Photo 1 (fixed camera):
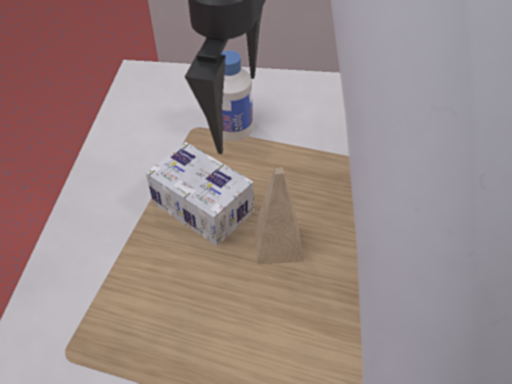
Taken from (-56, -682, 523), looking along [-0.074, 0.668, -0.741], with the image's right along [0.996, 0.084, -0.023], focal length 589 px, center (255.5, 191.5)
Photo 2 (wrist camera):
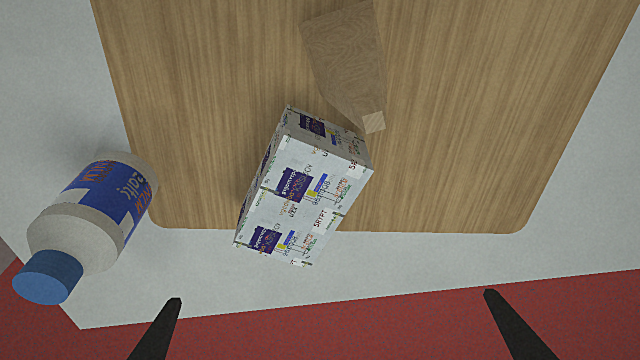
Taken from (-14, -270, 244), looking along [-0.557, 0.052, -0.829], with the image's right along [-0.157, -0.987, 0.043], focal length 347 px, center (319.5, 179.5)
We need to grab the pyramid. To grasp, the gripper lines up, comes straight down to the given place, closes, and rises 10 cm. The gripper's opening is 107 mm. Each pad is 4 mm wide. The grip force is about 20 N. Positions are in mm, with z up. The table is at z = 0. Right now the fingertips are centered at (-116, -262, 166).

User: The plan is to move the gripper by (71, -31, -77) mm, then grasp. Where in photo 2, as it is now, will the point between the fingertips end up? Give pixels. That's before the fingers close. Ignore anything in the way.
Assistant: (372, 24)

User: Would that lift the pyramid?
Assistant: No.

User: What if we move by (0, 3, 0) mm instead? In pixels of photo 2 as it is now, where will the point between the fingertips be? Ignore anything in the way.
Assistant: (325, 297)

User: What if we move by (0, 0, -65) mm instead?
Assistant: (325, 189)
